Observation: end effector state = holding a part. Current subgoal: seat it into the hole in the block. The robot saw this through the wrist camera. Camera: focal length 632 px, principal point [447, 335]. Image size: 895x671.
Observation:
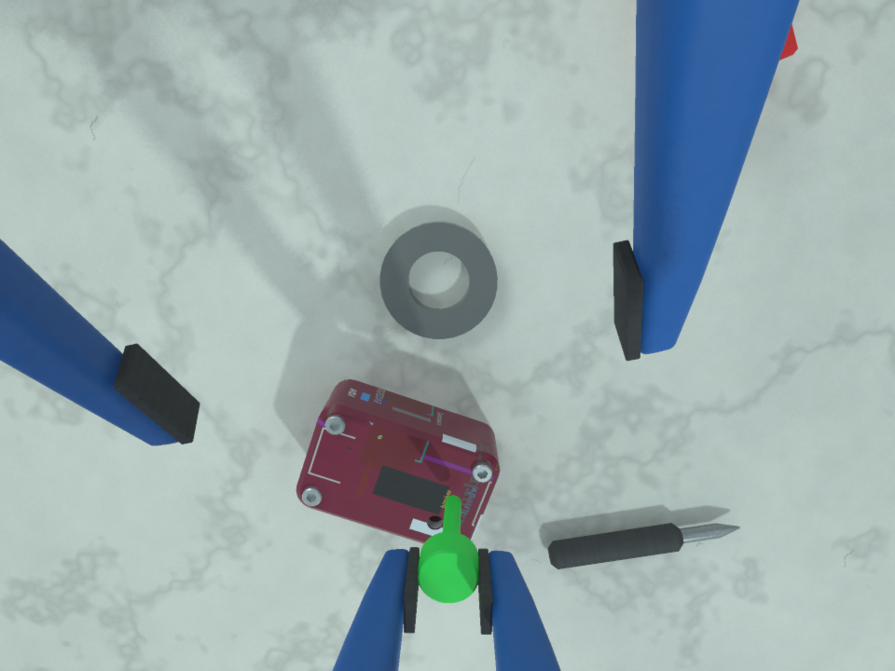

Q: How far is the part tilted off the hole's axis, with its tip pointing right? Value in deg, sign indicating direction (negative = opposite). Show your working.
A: Tip at [453, 502]
30 mm back along its center line: [448, 566]
If it were straight, that would be at [453, 566]
The difference has a component of 4.5 px left
At about 4.16 px/mm, that's 4.5 / 4.16 = 1.1 mm
Its back end leans asin(1.1 / 30) = 2° that way, so its tip points right
Final answer: +2

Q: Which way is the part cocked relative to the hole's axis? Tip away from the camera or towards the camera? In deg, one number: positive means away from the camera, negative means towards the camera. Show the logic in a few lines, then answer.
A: If it were straight, the part would be seen about 30° from end-on
It's seen about 30° from end-on
Its back end leans 30 - 30 = 0°
Final answer: 0

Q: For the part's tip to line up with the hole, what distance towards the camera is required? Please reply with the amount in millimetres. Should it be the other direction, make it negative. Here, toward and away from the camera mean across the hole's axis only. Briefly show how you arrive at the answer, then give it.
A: Tip at [453, 502], hole at [435, 522]
Gap along the axis ≈ 6.6 mm
Pushed straight in, it lands at [453, 491]
Its miss has a component of 32.1 px towards the camera
Scale that way ≈ 3.01 px/mm
Offset = 32.1 / 3.01 = 10.7 mm
Final answer: -10.7
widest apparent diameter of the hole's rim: 16 px
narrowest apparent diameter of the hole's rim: 14 px
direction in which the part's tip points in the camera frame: [0.05, -0.25, 0.97]
